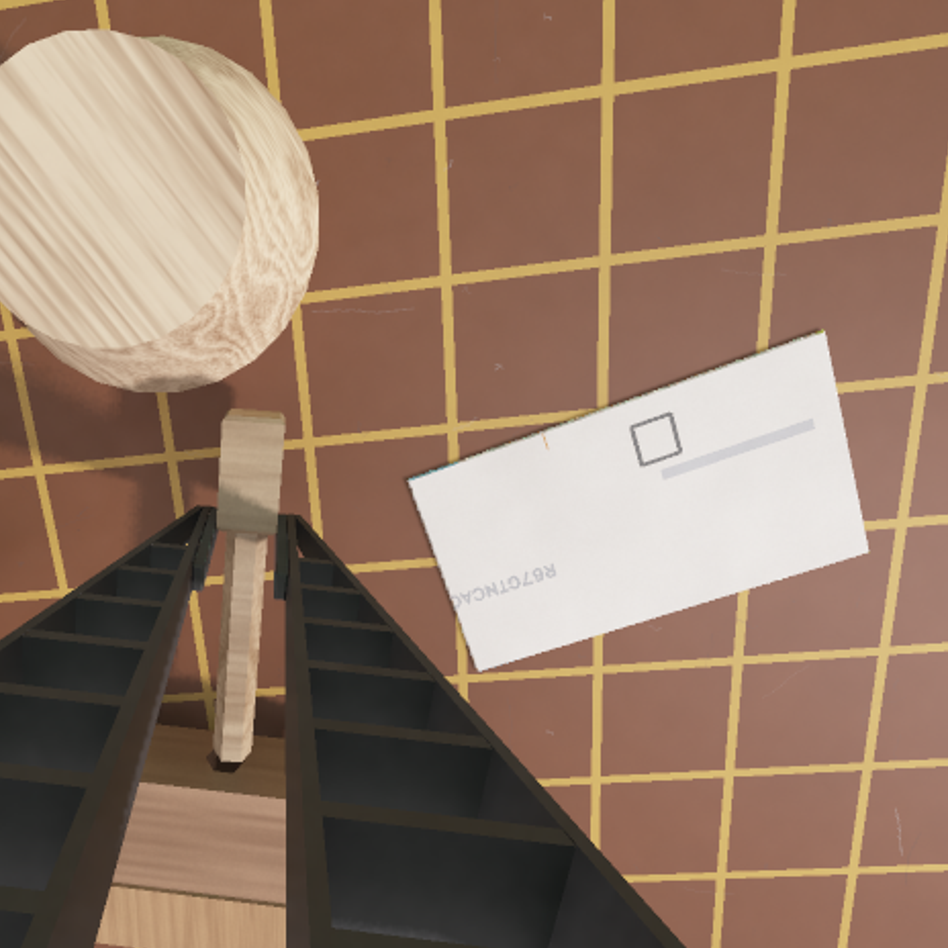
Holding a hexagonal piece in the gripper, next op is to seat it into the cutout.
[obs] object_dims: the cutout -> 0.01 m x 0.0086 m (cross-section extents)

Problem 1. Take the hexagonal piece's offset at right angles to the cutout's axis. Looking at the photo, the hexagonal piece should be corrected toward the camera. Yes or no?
No

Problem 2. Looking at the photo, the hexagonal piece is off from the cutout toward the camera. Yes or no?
Yes

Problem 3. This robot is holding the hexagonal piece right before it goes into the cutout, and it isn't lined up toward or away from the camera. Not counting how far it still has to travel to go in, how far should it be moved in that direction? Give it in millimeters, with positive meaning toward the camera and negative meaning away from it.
-2 mm

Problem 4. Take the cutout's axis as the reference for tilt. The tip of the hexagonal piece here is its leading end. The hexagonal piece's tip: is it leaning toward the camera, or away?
toward

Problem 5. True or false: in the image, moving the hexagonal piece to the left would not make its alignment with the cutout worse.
True
